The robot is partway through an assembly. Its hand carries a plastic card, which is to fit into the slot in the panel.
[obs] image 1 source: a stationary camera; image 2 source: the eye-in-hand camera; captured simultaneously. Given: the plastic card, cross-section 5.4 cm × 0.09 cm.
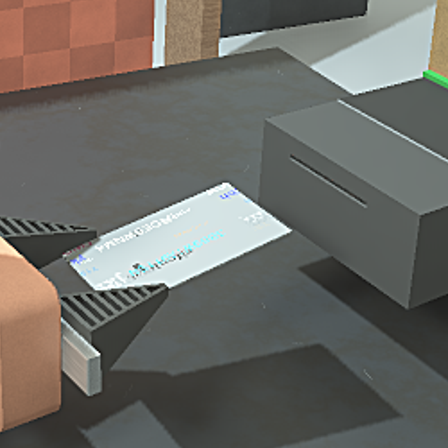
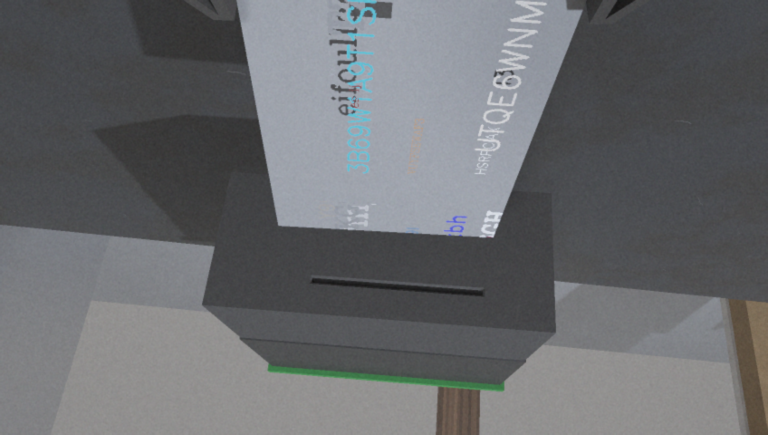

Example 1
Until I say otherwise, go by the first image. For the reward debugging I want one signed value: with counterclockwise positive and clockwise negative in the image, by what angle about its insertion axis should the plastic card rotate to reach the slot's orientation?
-3°
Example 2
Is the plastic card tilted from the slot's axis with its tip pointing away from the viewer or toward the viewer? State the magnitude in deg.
9° toward
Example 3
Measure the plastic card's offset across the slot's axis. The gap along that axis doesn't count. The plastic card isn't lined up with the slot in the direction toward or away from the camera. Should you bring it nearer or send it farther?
Farther
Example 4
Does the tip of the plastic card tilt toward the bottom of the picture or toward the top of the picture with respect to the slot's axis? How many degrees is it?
6° up
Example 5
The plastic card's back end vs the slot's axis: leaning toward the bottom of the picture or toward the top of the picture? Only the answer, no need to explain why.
down
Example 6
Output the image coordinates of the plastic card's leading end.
x=258, y=206
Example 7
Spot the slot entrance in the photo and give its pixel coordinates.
x=326, y=179
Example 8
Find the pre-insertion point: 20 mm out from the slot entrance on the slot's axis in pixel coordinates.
x=293, y=189
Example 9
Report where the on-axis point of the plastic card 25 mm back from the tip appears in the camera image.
x=211, y=227
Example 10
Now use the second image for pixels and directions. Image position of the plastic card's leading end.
x=386, y=230
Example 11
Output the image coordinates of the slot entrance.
x=396, y=285
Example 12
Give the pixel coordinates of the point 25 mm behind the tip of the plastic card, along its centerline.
x=392, y=167
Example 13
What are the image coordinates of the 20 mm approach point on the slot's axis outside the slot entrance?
x=396, y=265
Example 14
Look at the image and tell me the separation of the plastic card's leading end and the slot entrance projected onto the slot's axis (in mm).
42
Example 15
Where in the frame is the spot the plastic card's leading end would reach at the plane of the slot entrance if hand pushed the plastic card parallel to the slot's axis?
x=389, y=281
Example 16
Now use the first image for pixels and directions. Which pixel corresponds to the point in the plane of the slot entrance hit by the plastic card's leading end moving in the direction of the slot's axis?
x=329, y=184
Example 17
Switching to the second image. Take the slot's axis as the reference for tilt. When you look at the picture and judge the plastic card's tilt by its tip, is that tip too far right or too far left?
The tip is too far left.
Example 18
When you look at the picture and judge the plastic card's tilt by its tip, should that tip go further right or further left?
The tip should go further right.
